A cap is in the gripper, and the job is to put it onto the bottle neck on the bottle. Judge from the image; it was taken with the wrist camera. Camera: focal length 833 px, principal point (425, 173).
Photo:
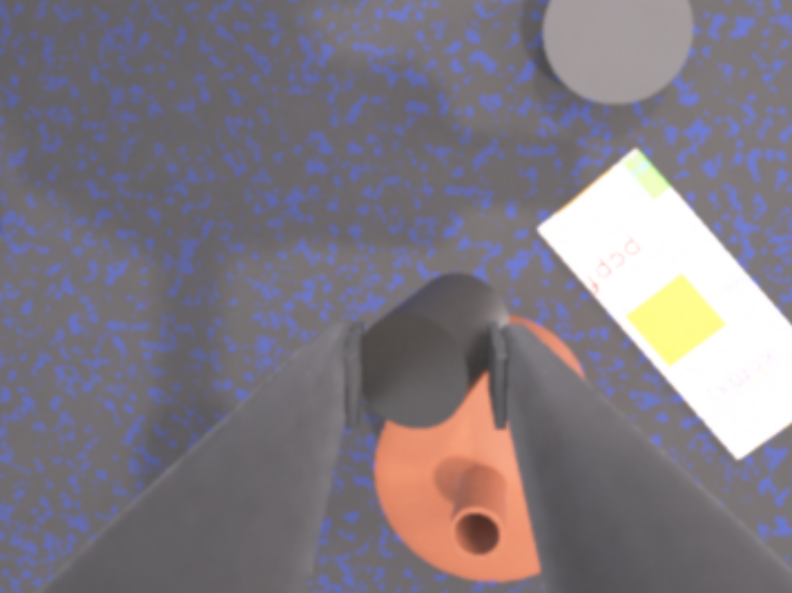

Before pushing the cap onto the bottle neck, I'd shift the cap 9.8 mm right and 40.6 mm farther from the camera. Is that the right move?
No. Tilt the cap's rear end 11 degrees right, pivoting on its leading end. Then make that move, and guide it straight on.
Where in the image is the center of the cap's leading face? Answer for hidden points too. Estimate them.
(460, 321)
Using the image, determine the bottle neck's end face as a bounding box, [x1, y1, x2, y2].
[449, 507, 505, 559]
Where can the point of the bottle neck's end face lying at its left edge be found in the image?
(449, 527)
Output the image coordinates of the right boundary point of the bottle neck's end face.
(504, 540)
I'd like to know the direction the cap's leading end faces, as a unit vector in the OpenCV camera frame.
[0.33, -0.13, 0.93]
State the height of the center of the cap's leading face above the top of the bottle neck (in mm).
6.7 mm
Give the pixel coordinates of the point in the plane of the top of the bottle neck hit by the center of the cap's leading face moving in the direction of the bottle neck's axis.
(464, 309)
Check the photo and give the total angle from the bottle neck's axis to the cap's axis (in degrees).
11 degrees
